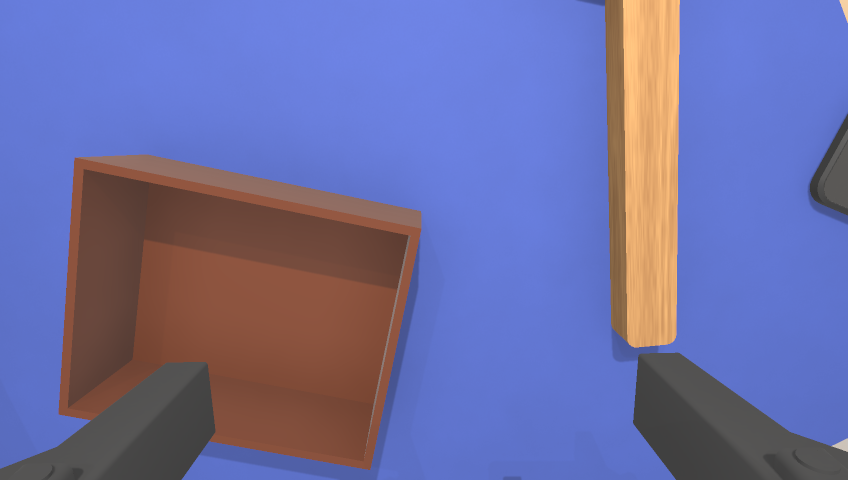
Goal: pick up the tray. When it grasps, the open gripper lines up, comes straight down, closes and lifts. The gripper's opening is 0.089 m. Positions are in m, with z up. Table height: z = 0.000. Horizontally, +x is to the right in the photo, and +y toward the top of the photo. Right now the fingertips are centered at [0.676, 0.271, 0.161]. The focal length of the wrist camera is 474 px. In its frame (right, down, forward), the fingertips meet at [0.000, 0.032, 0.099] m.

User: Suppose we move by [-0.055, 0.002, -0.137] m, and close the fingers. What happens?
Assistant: A finger hits the tray on the way in.

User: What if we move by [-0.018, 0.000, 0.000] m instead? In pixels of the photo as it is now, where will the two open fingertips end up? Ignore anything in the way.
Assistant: [125, 398] and [550, 390]
